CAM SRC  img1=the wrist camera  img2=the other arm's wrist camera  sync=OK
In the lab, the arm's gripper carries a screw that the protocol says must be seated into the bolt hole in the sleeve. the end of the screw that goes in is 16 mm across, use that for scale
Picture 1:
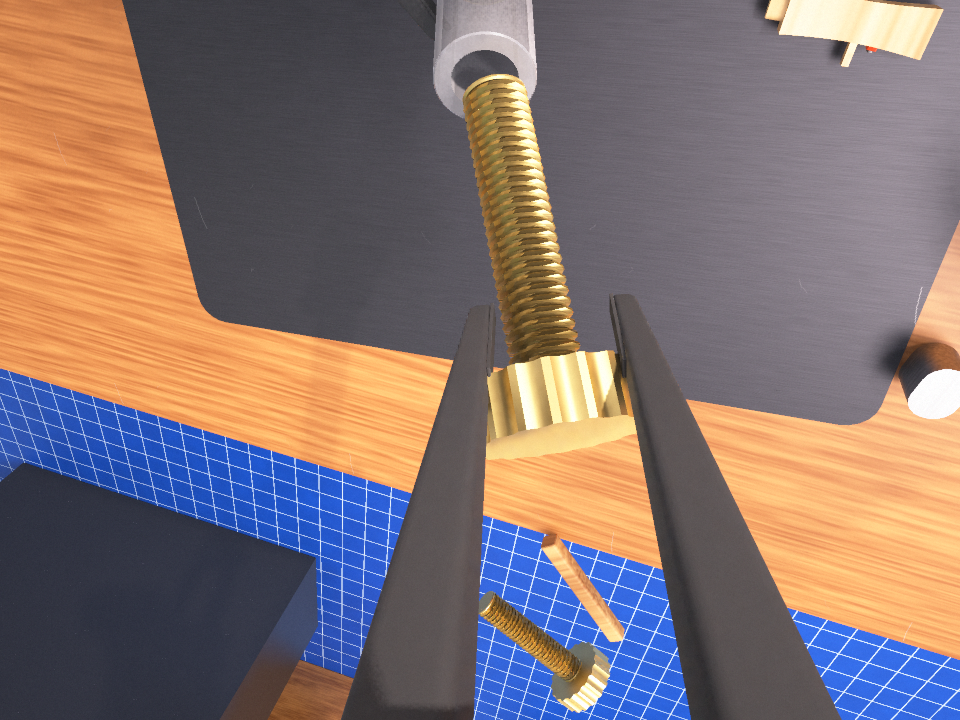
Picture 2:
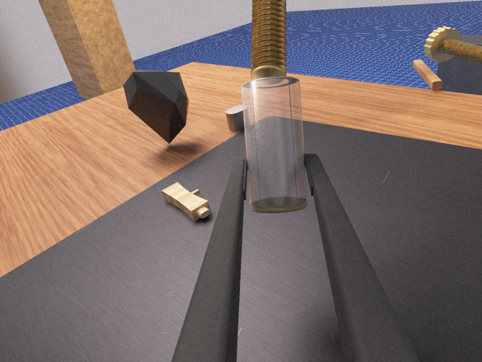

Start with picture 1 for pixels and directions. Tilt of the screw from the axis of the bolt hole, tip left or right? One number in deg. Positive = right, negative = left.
-9
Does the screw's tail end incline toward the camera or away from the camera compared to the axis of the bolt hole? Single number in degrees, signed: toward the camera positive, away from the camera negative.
-16
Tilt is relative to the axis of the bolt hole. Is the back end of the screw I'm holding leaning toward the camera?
No.
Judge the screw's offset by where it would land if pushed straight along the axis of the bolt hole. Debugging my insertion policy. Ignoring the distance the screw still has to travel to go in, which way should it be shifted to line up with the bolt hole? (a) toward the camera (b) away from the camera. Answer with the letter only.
a
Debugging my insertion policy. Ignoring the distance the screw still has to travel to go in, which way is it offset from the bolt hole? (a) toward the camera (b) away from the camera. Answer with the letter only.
b
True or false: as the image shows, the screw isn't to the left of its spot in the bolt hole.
True
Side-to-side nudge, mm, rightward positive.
-2 mm
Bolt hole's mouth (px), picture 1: (484, 80)
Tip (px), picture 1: (493, 94)
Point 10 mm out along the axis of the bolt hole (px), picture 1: (485, 108)
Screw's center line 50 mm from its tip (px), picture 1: (531, 285)
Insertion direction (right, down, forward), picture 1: [0.00, -0.85, 0.53]
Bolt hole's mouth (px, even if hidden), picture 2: (270, 83)
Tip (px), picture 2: (268, 76)
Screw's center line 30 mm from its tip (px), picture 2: (269, 16)
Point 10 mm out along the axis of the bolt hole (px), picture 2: (268, 59)
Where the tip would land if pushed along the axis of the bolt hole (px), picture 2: (269, 84)
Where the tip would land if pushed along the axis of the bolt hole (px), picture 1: (493, 85)
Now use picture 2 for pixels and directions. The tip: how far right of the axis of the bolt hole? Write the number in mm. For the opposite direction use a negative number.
-1
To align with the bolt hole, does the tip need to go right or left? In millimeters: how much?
Right, 1 mm
